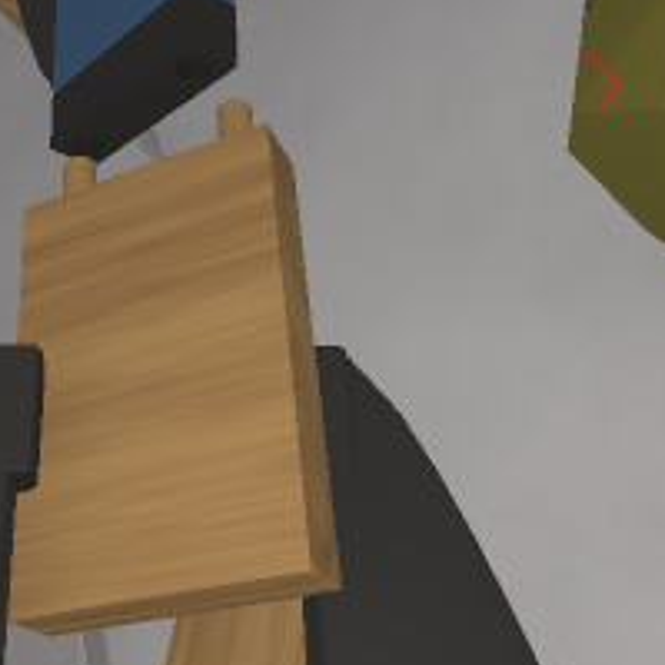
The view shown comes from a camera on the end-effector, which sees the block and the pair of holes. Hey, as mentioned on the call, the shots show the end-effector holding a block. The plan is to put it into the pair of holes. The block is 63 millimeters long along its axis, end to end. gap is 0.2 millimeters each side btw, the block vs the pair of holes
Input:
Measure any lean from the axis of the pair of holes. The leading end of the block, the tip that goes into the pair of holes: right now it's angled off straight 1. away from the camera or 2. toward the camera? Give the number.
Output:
1
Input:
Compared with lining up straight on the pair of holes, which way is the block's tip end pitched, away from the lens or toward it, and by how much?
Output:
Away from the lens, 9°
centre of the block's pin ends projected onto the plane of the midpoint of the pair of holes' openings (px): (154, 118)
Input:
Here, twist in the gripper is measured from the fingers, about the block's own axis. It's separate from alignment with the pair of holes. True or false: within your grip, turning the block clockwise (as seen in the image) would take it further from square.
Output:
False
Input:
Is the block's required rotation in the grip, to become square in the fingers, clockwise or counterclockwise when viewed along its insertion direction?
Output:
Clockwise
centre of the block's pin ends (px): (154, 136)
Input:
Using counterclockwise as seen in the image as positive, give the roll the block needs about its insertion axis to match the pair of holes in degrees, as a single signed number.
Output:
24
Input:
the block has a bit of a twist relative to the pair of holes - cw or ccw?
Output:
cw
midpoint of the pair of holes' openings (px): (137, 110)
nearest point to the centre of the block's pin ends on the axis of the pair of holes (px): (137, 129)
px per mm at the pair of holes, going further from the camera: 4.3
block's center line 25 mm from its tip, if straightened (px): (154, 310)
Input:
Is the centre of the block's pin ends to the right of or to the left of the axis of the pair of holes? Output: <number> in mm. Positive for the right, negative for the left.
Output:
2.3
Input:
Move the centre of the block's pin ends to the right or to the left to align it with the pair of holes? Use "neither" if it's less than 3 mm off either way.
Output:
neither
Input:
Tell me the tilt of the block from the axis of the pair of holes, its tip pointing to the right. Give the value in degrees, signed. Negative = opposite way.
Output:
-1
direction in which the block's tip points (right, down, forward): [-0.03, -0.87, 0.49]
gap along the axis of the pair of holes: 2.9 mm
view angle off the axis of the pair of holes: 56 degrees
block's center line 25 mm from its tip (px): (158, 295)
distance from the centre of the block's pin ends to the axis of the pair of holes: 2.8 mm
